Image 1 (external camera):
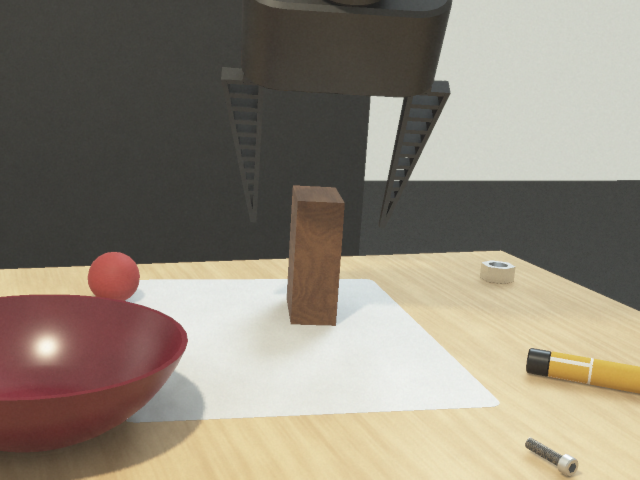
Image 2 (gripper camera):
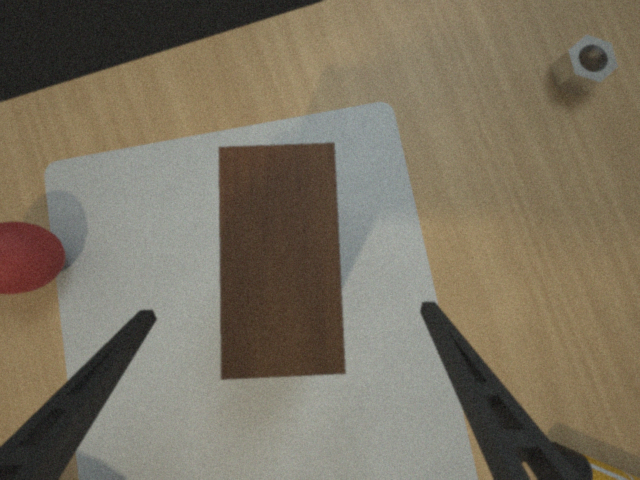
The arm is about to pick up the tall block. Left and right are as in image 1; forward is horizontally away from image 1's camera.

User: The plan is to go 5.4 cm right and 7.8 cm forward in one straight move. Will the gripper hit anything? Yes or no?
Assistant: Yes
